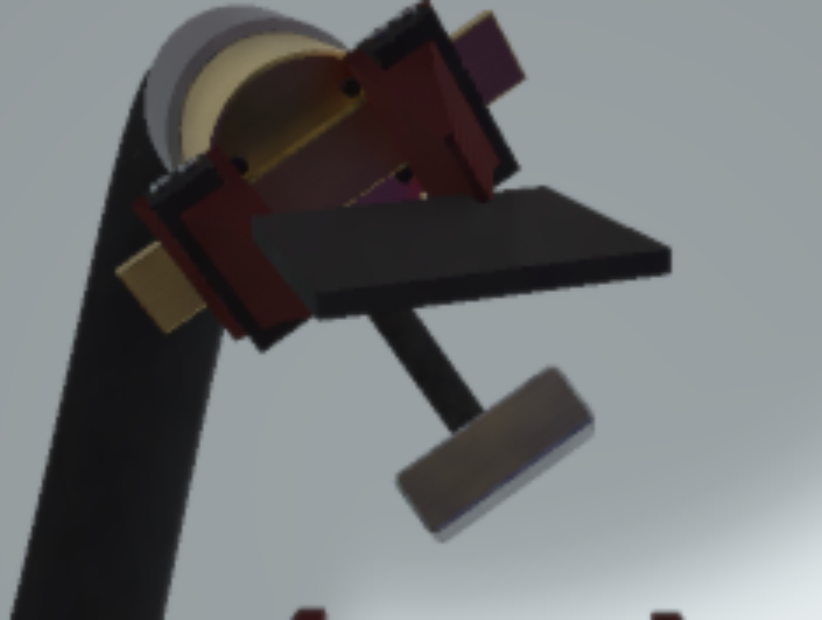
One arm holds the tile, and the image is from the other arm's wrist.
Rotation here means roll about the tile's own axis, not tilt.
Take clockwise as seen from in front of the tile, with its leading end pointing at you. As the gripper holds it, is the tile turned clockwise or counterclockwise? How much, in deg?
Clockwise, 29.0°
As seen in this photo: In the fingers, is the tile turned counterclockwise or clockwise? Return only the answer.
Clockwise
